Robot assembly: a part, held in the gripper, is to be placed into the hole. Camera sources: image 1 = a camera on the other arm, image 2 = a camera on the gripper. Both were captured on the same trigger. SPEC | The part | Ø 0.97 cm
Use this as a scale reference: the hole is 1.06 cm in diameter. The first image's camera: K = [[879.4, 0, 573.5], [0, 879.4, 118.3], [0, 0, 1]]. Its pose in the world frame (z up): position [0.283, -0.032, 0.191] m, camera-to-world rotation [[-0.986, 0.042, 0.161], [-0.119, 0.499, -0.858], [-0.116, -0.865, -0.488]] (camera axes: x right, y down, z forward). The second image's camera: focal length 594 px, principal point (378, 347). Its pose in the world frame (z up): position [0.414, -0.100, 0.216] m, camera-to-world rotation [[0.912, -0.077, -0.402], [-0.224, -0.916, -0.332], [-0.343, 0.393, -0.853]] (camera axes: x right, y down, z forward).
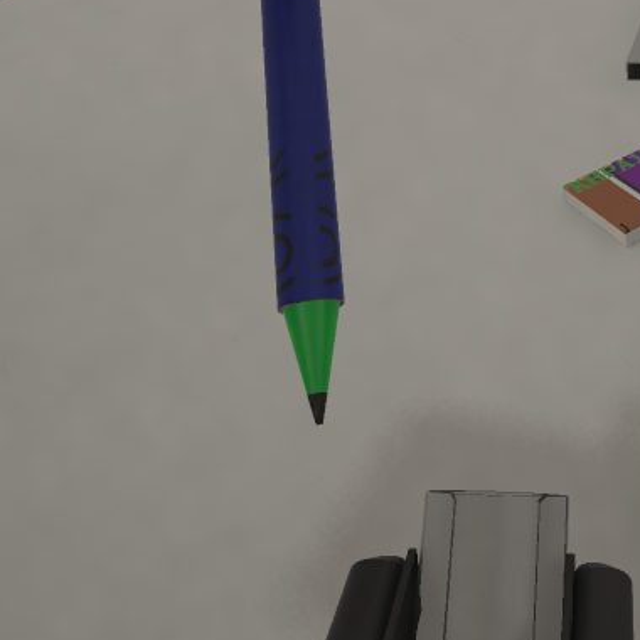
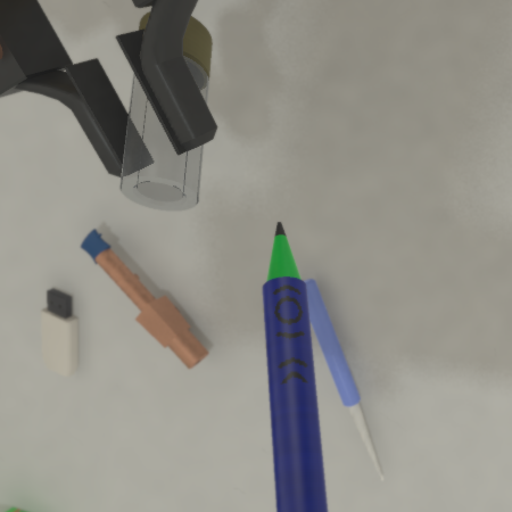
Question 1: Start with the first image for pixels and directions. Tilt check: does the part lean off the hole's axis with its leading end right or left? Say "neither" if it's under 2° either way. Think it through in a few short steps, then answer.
Leading end at (319, 424)
50 mm back along its center line: (297, 105)
If it were straight, that would be at (365, 107)
The difference has a component of 66.6 px left
At about 6.26 px/mm, that's 66.6 / 6.26 = 10.6 mm
Its back end leans asin(10.6 / 50) = 12° that way, so its leading end points right
Answer: Right
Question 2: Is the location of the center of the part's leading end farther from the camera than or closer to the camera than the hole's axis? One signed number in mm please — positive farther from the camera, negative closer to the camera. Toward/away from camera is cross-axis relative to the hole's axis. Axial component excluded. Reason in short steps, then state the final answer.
The first image: leading end at (319, 424), hole at (497, 493)
The second image: leading end at (279, 222), hole at (160, 194)
Let g be the gap along the axis, d the offset away from the first image's camera, and s the offset to the right in the first image
s ≈ -24.2 mm
In the first image it looks 8.2 mm out along the axis: 1.0 g - 0.03 d = 8.2
In the second image it looks 26.0 mm across the axis (right is positive): 0.91 d - 0.4 s = 26.0
Solving: g = 8.7 mm, d = 17.9 mm
Answer: 17.9
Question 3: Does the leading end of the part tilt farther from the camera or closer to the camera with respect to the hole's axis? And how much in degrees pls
Farther, 1°
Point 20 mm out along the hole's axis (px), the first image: (507, 331)
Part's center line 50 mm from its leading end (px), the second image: (296, 435)
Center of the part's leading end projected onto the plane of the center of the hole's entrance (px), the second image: (281, 188)
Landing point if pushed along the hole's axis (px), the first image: (309, 490)
